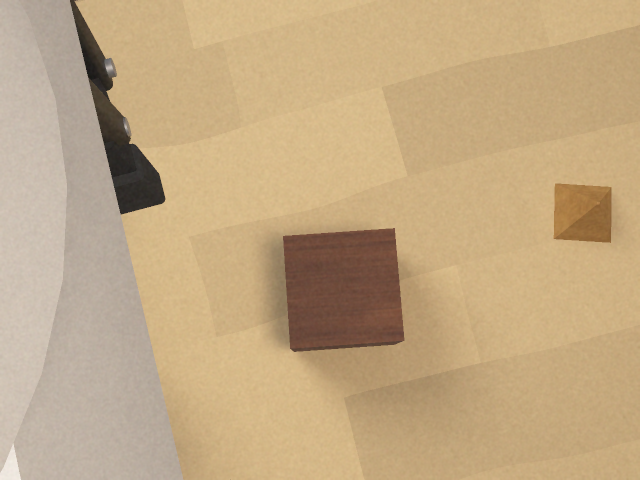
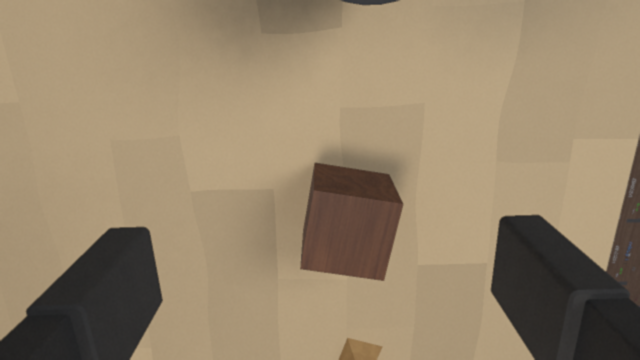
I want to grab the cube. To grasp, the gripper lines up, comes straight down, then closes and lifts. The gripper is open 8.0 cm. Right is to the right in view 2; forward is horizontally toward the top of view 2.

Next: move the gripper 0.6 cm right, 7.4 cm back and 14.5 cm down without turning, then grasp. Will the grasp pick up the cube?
Yes

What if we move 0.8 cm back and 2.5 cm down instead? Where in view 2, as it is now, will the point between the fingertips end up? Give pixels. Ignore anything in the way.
[323, 242]

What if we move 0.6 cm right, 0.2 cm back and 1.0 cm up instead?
[353, 292]

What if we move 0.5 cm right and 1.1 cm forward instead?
[347, 217]

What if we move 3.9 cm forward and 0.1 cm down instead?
[325, 92]

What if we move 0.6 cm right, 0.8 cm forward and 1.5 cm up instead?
[356, 263]

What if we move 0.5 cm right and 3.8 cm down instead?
[339, 199]

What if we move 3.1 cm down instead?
[323, 208]

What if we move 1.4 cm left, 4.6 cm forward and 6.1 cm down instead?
[281, 45]
